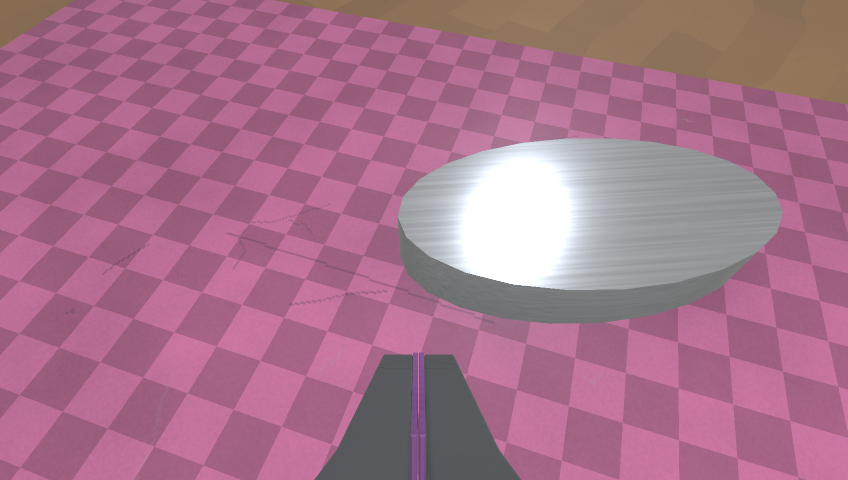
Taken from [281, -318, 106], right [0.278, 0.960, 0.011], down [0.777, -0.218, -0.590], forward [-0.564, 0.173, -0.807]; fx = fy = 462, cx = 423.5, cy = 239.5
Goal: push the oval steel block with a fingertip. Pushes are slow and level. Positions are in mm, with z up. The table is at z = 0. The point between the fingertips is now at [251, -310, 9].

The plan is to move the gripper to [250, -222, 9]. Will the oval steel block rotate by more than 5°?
No.

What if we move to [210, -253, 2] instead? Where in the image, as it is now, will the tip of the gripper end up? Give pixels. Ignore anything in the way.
[566, 211]

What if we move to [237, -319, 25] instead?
[353, 304]

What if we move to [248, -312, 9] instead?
[402, 382]
